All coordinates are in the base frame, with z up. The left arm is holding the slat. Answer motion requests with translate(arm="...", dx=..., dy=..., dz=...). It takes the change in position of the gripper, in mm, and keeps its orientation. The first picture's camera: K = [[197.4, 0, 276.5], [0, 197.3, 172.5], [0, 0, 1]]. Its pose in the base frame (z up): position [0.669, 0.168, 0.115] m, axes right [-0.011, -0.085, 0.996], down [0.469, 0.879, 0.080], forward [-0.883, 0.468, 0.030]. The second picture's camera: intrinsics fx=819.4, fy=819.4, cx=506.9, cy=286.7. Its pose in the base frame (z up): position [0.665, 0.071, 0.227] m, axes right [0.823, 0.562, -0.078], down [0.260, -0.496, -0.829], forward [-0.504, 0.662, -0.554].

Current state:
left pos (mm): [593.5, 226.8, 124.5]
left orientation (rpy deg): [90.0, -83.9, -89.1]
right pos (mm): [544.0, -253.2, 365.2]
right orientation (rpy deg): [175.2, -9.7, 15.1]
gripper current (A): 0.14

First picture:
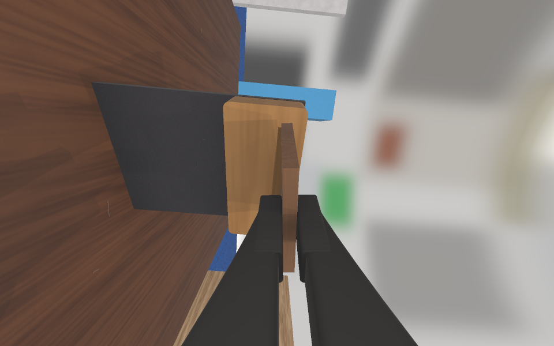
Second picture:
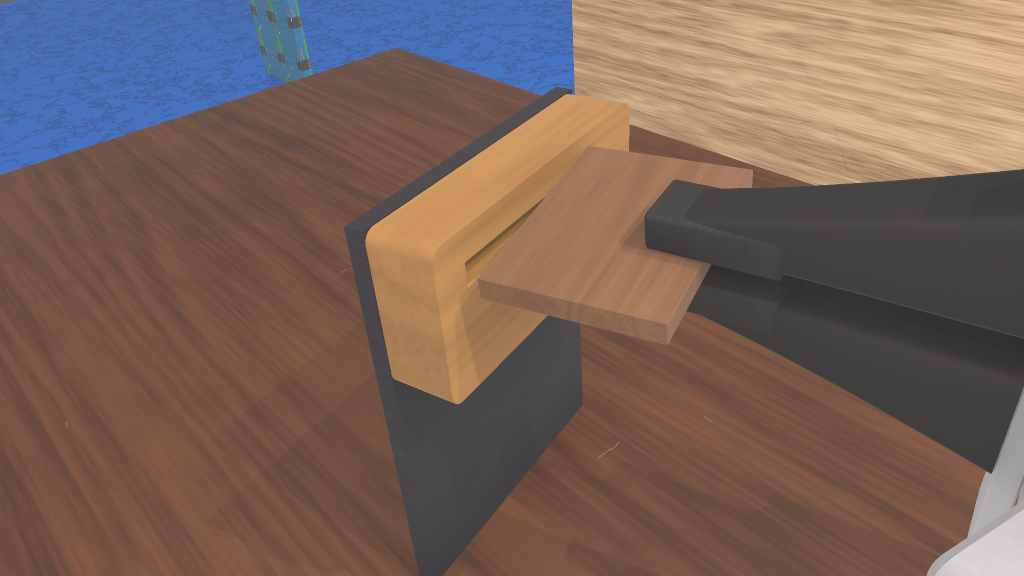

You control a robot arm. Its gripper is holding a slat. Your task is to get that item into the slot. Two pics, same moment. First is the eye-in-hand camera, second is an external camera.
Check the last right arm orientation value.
[175.2, -9.7, 15.1]
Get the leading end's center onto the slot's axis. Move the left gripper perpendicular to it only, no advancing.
translate(arm="left", dx=-0.1, dy=5.4, dz=-4.3)
